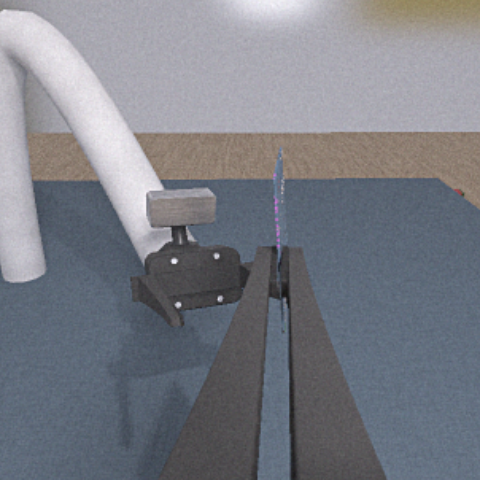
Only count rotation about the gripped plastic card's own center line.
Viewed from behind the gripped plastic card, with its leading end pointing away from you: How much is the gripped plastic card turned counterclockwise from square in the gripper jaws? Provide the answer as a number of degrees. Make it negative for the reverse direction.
5
